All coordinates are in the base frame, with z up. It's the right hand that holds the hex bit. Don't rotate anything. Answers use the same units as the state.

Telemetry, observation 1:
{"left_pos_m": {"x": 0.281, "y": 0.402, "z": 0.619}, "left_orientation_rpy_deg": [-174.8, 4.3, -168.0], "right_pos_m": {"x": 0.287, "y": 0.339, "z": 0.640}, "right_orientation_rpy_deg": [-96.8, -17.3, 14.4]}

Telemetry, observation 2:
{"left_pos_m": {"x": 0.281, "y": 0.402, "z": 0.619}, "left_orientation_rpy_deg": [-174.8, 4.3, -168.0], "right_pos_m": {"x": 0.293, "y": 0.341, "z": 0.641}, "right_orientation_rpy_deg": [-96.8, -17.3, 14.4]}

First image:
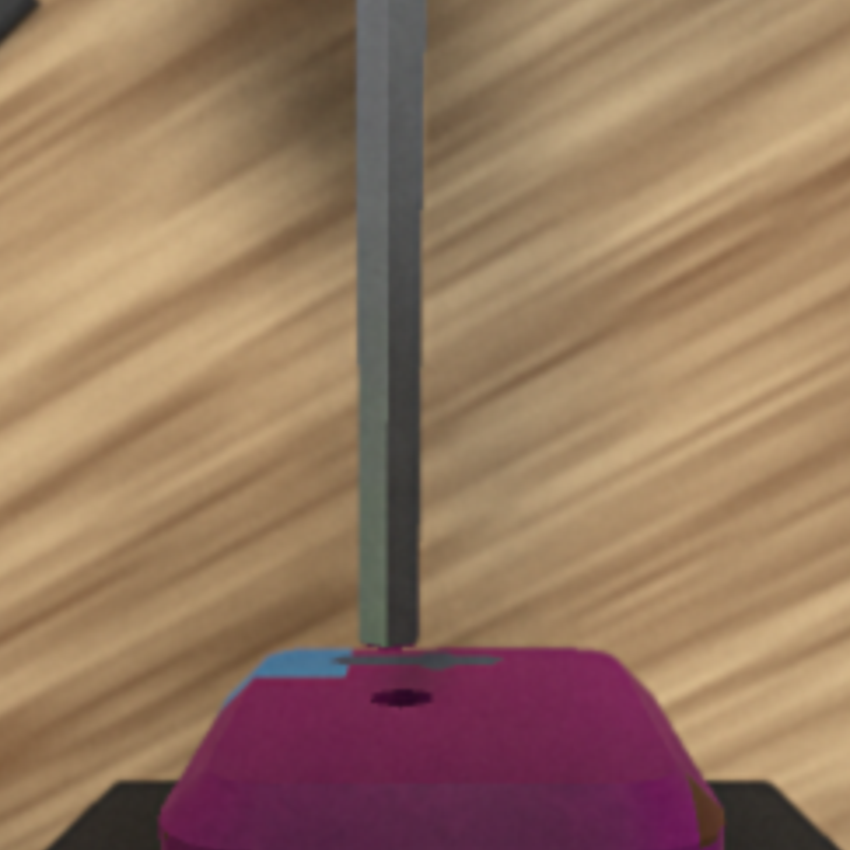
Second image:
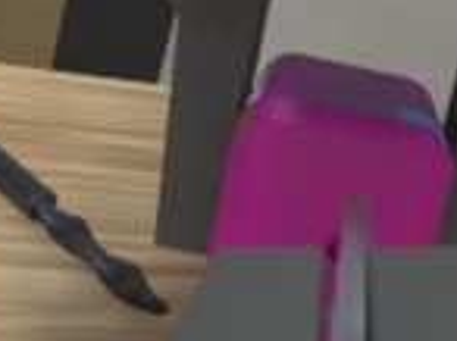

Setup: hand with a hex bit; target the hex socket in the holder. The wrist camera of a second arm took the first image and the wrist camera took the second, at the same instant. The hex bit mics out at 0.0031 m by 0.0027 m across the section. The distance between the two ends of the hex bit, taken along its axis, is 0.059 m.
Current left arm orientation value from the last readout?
[-174.8, 4.3, -168.0]

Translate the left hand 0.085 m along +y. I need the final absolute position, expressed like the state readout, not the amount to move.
{"x": 0.281, "y": 0.487, "z": 0.619}

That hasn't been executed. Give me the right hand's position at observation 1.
{"x": 0.287, "y": 0.339, "z": 0.640}

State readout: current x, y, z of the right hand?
{"x": 0.293, "y": 0.341, "z": 0.641}
